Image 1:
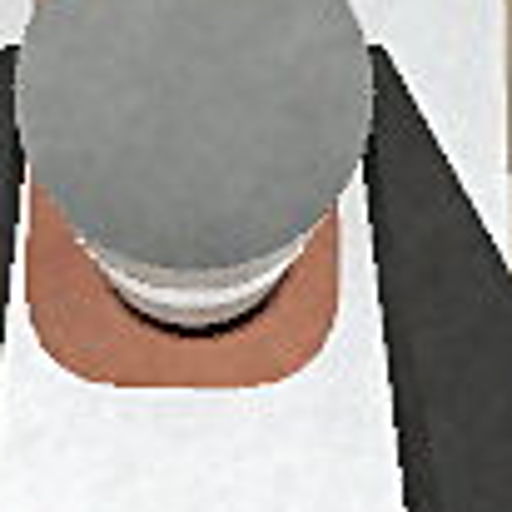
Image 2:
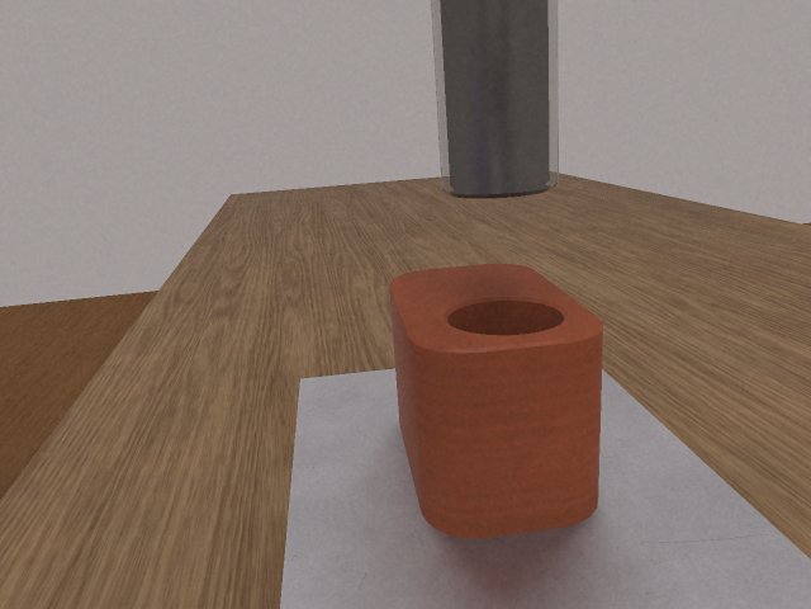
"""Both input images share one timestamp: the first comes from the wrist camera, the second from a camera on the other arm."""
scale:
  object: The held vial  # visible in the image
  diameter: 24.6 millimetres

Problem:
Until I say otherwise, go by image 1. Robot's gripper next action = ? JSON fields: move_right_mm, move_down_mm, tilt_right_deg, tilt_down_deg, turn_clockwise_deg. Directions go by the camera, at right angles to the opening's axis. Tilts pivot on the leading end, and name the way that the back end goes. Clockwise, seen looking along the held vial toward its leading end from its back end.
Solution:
{"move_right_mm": 0.7, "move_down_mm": -0.2, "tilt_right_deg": 1, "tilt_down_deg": 0, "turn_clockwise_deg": 0}
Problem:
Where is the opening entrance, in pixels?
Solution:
(196, 238)
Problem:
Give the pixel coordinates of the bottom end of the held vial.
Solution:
(193, 220)
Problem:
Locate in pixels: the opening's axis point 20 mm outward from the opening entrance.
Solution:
(198, 224)
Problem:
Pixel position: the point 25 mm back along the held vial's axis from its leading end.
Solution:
(193, 198)
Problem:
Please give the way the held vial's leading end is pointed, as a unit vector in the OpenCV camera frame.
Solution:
[0.00, 0.22, 0.98]
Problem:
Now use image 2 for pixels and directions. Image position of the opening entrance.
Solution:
(504, 314)
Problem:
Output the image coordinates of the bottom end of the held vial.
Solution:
(499, 190)
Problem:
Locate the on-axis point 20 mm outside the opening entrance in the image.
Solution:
(503, 226)
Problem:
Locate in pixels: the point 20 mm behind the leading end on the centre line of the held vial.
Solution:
(496, 92)
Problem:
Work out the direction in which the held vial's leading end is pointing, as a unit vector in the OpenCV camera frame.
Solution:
[0.08, 0.95, 0.30]
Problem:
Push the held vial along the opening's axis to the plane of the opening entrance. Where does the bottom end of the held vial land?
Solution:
(502, 314)
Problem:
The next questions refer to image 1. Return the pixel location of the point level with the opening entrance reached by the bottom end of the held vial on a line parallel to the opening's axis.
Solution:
(191, 240)
